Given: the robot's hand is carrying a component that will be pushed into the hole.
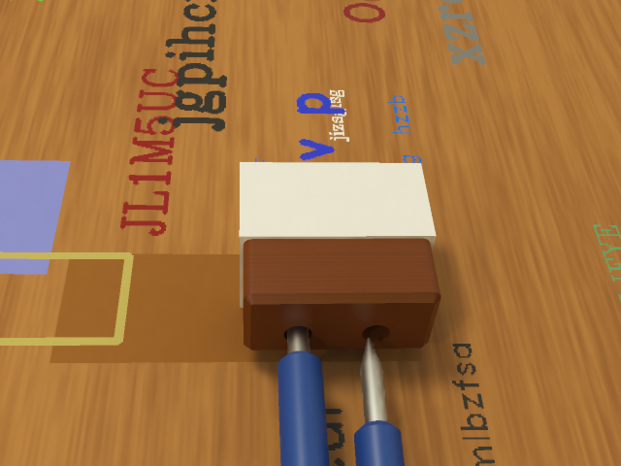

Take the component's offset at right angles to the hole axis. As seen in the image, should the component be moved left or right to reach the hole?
Right
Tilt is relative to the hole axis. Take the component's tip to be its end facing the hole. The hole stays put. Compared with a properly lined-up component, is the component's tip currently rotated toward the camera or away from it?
The tip is rotated 3° toward the camera.
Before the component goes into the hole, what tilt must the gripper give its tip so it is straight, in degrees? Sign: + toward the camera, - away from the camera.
-3°
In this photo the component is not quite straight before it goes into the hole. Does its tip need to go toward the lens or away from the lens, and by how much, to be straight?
Away from the lens, 3°
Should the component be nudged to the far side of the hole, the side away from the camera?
Yes
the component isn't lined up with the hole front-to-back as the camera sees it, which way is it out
forward, toward the camera
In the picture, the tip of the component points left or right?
right
